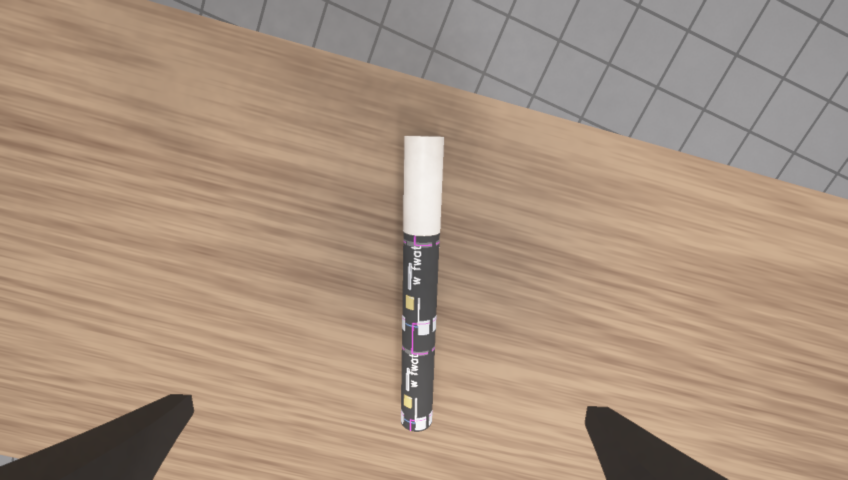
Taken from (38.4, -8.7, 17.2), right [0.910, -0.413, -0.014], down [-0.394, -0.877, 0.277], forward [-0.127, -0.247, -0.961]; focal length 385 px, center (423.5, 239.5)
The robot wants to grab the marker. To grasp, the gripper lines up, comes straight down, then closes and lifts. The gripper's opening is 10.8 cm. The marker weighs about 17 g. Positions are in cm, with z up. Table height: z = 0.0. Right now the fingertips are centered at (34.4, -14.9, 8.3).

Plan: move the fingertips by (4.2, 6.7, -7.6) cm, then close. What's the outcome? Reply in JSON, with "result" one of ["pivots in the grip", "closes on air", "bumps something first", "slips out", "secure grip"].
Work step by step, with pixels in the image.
Open fingertips: (295, 113) and (560, 120)
Their height above the table: 0.6 cm
Way in: clear.
Between the pads: nothing. They close 0.4 cm to the side of it.
Answer: {"result": "closes on air"}

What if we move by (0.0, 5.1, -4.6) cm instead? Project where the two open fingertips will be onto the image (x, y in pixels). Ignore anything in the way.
(188, 203) and (490, 211)

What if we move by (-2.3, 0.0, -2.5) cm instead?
(181, 376) and (493, 385)

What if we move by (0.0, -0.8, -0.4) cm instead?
(217, 414) and (588, 425)

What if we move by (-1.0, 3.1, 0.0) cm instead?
(93, 324) and (510, 336)

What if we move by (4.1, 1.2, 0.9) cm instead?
(288, 328) and (756, 341)

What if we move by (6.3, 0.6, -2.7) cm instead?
(398, 261) and (738, 270)

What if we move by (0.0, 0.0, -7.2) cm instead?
(286, 295) and (524, 301)
